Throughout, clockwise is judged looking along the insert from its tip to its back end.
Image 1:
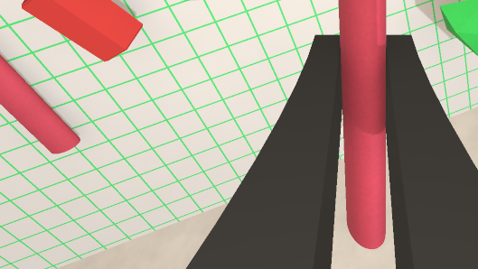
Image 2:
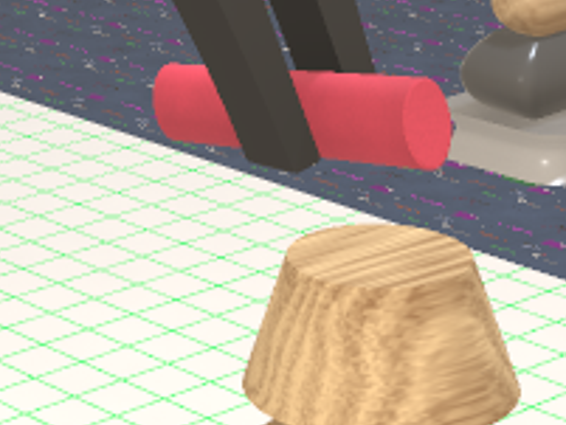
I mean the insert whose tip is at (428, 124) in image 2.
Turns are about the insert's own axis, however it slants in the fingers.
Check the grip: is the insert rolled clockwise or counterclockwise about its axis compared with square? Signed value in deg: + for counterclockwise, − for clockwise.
-16

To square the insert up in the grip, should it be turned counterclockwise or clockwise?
Counterclockwise

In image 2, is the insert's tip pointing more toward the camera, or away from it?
Toward
